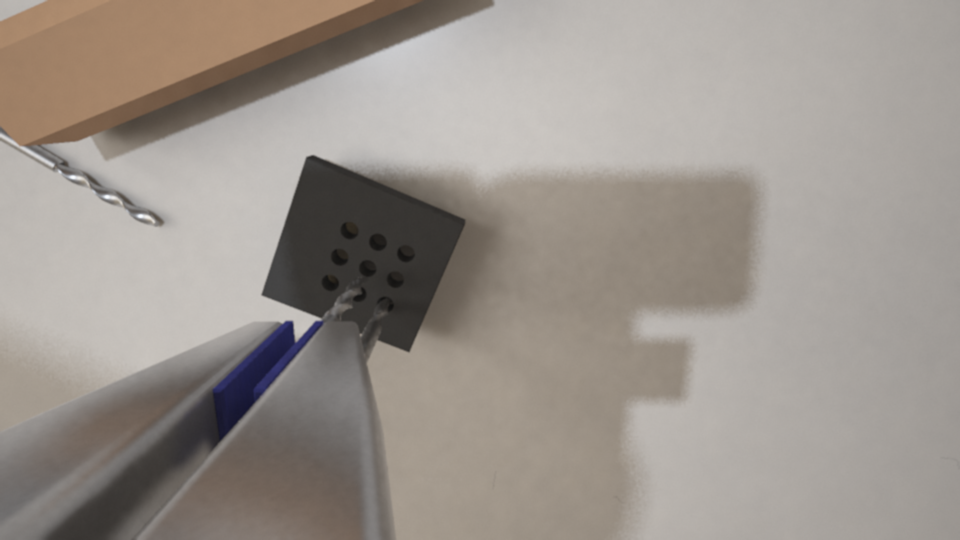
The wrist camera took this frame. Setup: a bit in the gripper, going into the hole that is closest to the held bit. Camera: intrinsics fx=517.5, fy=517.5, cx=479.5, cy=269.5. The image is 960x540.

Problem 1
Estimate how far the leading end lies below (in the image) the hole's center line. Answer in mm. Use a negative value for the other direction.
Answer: 2

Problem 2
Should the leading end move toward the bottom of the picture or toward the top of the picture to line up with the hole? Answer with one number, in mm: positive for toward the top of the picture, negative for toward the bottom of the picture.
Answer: 2

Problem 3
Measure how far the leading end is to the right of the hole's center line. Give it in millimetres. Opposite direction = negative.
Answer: -1

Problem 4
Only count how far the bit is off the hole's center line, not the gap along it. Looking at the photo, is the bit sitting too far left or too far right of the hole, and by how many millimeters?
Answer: Too far left, 1 mm

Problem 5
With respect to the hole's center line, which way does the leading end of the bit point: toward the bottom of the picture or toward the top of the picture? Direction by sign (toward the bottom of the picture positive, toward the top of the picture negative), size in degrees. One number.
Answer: 1
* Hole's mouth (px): [367, 268]
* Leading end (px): [361, 280]
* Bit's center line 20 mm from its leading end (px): [343, 304]
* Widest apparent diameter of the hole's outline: 18 px
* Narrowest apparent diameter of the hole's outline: 17 px
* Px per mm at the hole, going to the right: 3.4
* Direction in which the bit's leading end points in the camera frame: [0.00, -0.29, 0.96]
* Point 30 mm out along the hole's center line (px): [341, 305]
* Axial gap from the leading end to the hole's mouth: 5 mm
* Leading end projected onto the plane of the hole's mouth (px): [365, 274]
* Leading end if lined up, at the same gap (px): [363, 273]
